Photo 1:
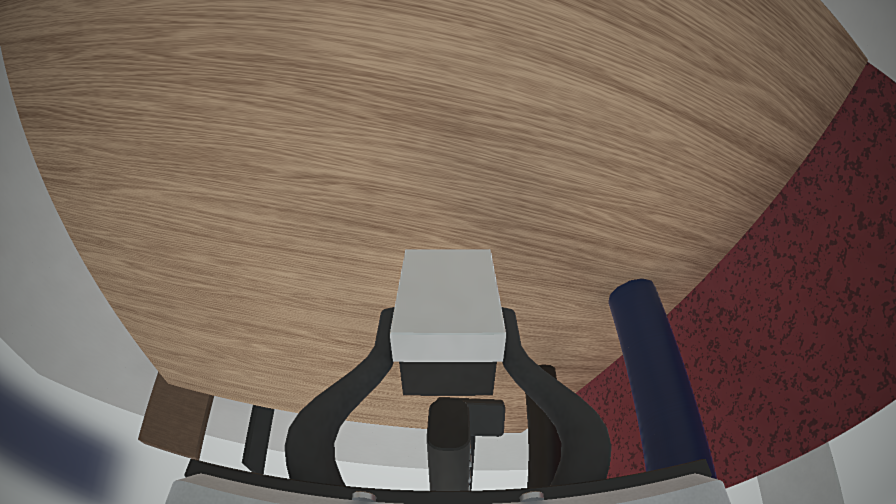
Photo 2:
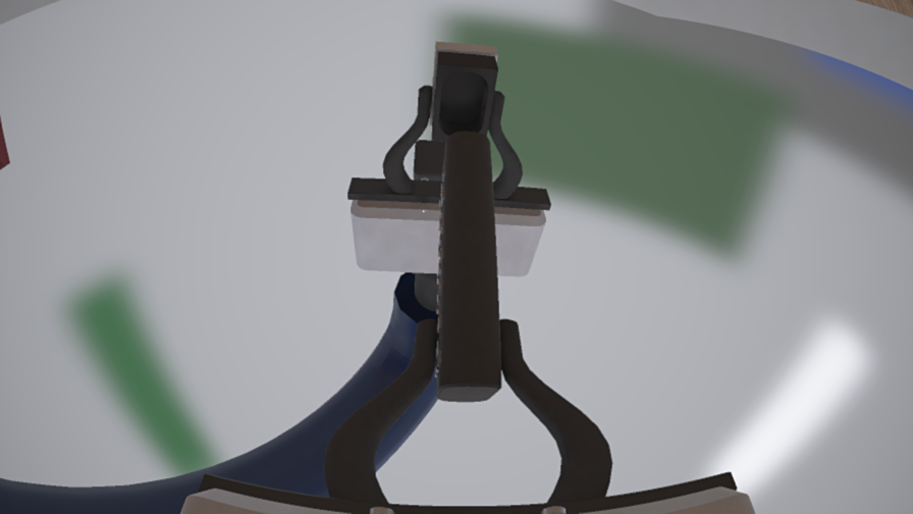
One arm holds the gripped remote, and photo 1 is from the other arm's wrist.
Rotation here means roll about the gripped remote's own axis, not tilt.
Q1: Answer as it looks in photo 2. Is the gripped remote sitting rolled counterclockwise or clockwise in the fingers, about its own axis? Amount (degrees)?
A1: 6.6 deg clockwise
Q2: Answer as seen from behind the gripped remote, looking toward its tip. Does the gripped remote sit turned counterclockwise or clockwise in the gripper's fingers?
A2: Clockwise
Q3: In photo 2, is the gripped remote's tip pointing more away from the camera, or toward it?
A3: Away
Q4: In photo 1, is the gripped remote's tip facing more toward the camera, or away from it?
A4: Toward
